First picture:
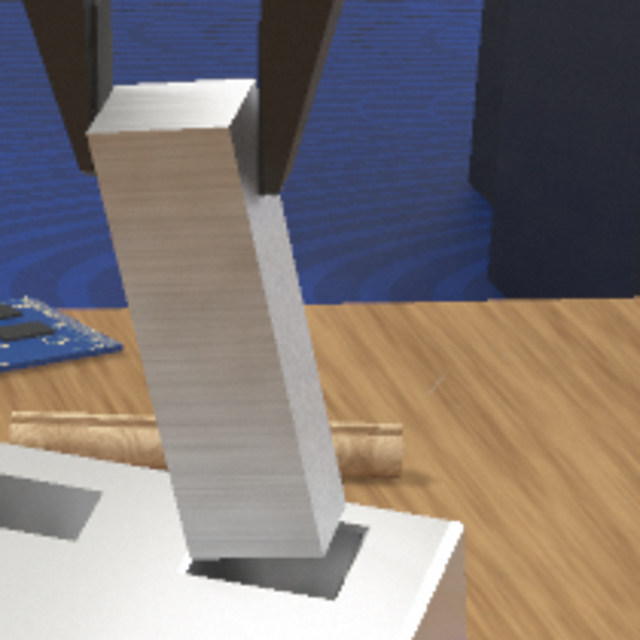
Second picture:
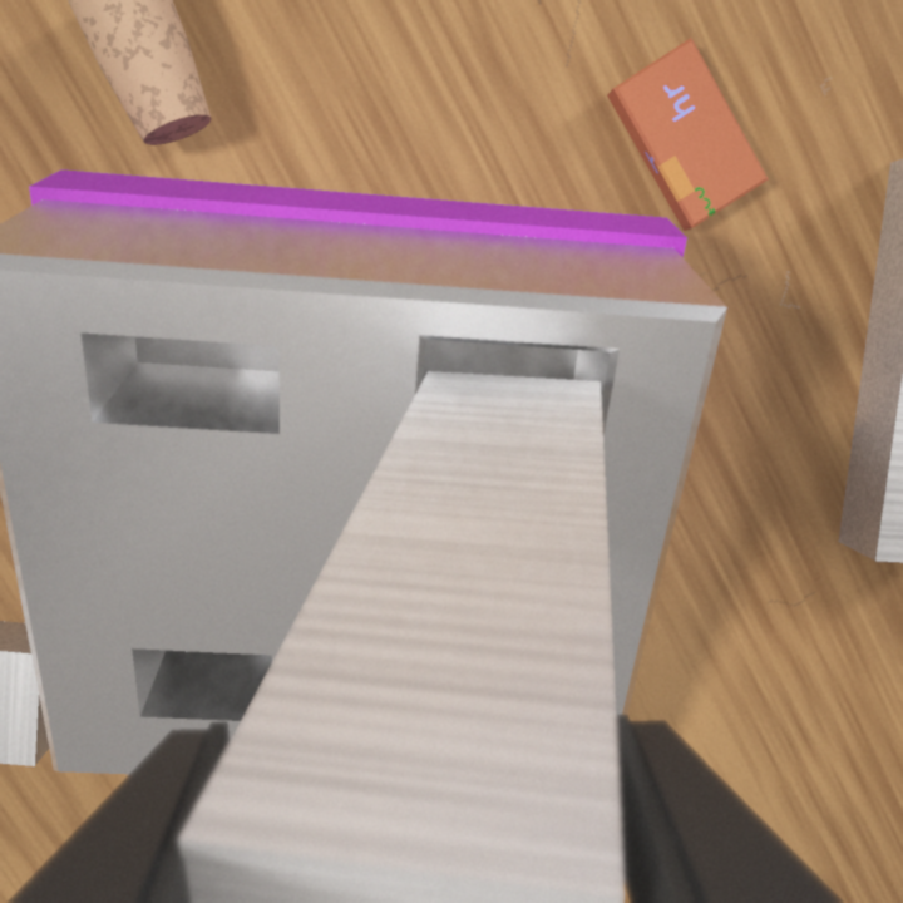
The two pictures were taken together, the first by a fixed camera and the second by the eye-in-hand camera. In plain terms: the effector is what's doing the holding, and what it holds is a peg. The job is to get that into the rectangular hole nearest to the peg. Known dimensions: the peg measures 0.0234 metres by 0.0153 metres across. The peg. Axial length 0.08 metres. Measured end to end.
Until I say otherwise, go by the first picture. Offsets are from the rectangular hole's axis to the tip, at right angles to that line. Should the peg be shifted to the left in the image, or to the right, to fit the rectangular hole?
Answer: It should be shifted to the right.
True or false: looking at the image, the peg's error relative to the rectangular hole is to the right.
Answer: False
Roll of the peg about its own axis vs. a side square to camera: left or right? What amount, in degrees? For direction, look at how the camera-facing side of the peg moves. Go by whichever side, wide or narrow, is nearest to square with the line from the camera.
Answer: 22 degrees left
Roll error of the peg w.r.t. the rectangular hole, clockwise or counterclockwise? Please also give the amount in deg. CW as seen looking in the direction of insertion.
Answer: 4 degrees counterclockwise
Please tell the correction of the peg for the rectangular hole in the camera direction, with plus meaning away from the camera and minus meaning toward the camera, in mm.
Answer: +1.0 mm
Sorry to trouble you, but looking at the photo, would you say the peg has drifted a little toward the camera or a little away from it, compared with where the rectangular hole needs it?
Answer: toward
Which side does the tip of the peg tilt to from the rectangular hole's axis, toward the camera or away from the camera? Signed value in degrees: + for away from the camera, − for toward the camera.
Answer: -8
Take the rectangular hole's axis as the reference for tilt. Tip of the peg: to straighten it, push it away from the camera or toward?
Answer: Away
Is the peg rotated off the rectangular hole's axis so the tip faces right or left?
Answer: right
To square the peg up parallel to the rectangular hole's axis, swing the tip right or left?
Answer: left
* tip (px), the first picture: (268, 532)
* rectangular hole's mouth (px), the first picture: (274, 549)
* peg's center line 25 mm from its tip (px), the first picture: (239, 405)
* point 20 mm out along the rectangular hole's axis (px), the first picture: (268, 456)
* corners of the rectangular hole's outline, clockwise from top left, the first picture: (218, 503), (364, 529), (331, 596), (183, 569)
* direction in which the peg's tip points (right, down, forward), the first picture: [0.21, 0.81, 0.56]
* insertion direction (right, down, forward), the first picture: [0.07, 0.74, 0.67]
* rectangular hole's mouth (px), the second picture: (511, 406)
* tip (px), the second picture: (510, 428)
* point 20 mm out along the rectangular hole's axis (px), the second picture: (525, 477)
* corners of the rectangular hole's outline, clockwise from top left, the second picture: (426, 342), (611, 354), (591, 466), (417, 455)
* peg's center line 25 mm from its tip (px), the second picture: (493, 510)
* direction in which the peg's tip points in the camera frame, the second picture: [0.14, -0.39, 0.91]
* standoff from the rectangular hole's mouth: 4.7 mm
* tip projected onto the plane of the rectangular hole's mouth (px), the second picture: (508, 413)
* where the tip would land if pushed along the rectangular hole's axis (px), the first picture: (269, 553)
